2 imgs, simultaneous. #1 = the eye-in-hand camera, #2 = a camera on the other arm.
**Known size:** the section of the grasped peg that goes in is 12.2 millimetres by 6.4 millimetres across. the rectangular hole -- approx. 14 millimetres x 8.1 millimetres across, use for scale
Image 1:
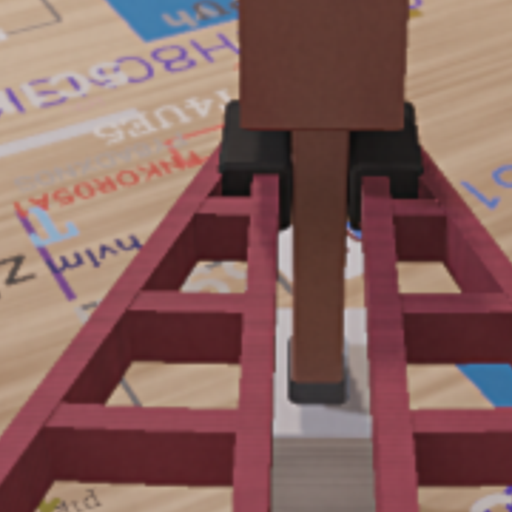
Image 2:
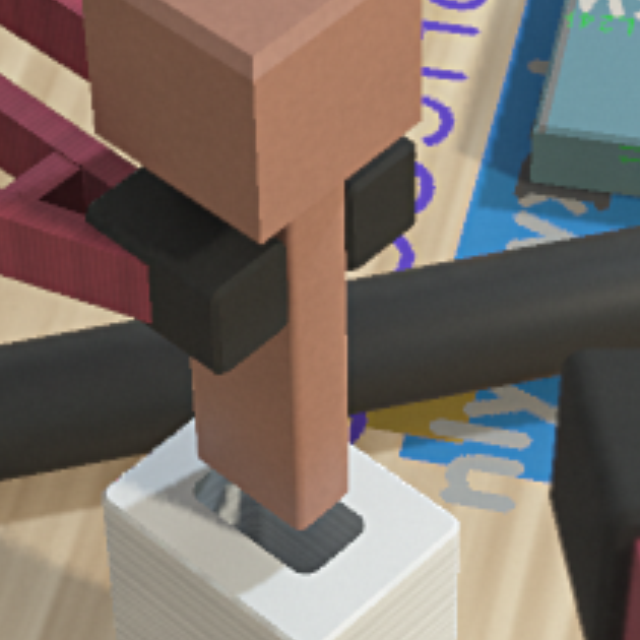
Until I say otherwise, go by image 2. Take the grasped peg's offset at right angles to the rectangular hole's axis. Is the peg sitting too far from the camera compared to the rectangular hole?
Yes
